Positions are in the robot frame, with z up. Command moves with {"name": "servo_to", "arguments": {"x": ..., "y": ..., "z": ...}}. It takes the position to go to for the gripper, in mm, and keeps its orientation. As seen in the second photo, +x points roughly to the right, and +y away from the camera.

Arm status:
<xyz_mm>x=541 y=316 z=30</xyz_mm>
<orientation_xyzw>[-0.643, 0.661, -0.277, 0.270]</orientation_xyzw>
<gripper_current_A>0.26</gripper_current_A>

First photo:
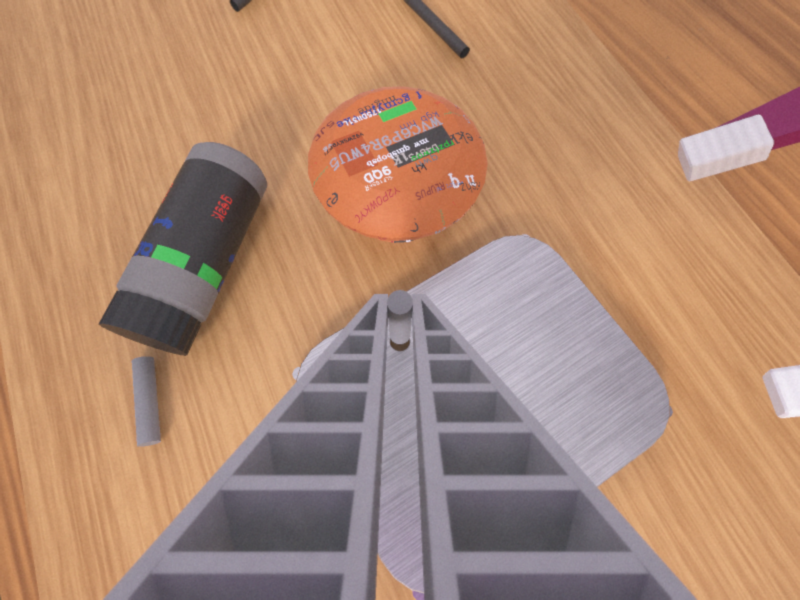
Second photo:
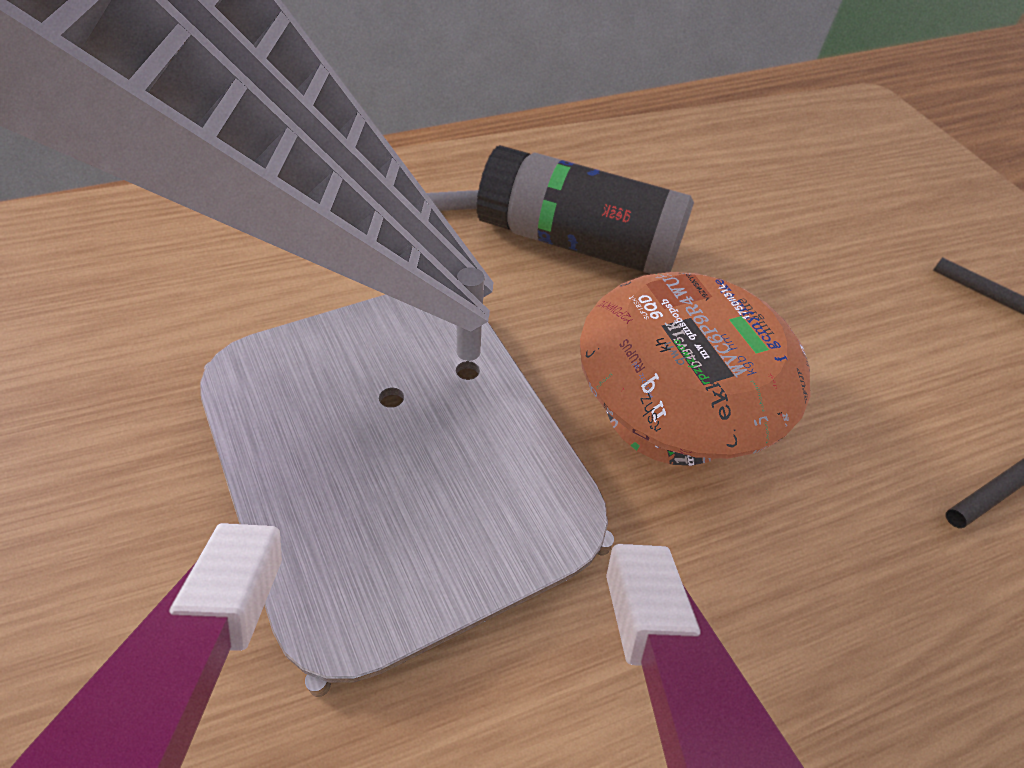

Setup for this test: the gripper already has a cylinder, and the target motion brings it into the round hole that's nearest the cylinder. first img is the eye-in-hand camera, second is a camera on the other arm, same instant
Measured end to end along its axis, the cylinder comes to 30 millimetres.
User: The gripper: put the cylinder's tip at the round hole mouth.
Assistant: {"name": "servo_to", "arguments": {"x": 541, "y": 316, "z": 21}}
